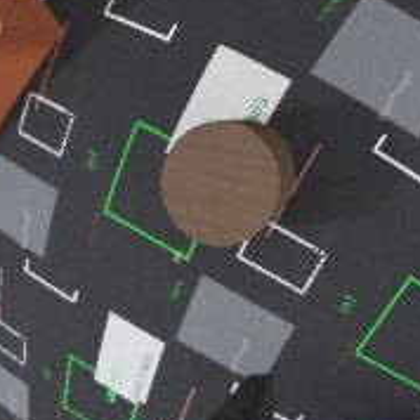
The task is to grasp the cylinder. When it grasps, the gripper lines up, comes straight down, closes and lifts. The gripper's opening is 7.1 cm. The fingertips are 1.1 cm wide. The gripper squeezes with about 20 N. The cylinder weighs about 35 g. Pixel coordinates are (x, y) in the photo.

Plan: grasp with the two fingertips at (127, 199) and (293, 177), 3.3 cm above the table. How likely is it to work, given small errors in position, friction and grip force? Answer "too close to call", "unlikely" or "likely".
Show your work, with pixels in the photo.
Way in: clear.
Between the pads: nothing. They close 0.4 cm short of it.
Answer: unlikely
